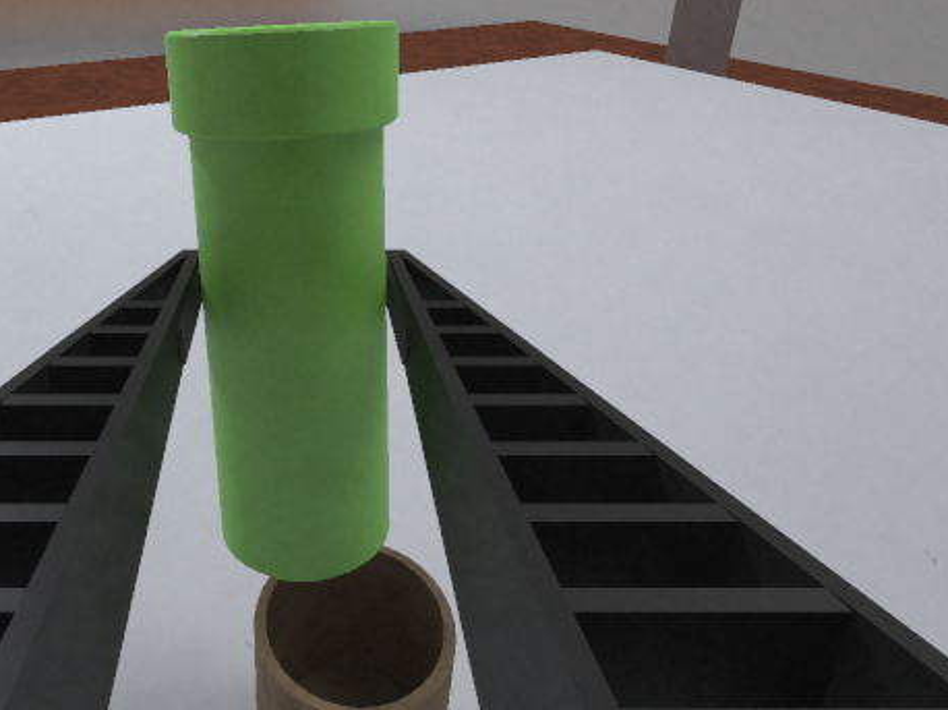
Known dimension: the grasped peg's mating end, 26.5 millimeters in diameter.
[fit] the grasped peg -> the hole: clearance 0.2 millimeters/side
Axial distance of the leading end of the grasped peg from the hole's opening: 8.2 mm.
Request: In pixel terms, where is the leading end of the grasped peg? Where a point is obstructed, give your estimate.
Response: (306, 529)

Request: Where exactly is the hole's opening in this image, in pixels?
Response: (354, 618)

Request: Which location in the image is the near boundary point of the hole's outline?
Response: (354, 707)

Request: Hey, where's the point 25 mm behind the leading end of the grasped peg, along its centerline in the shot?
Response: (299, 387)

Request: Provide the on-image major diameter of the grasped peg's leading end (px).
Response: 141

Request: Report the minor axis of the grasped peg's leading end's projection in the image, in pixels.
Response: 95

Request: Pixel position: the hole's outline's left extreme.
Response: (266, 612)

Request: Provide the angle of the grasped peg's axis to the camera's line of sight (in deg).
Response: 52

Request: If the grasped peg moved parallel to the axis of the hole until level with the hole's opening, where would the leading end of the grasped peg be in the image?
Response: (305, 567)

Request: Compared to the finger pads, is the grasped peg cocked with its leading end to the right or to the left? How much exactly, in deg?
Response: 3 degrees right

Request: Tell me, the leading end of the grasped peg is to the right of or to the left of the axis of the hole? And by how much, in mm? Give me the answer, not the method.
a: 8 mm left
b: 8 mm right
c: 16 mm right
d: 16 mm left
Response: a

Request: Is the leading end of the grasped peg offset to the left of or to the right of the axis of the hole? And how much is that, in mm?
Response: 8 mm left

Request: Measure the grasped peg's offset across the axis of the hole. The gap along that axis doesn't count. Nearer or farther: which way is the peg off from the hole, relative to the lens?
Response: Farther

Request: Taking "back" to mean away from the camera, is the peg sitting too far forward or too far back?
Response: too far back

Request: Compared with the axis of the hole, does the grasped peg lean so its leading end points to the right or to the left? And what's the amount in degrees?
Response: 3 degrees right

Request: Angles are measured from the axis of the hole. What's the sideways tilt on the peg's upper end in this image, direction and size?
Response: Left, 3°

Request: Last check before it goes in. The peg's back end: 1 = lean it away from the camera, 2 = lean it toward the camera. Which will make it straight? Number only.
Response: 2

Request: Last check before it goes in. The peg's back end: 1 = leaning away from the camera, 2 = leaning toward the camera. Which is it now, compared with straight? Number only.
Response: 1
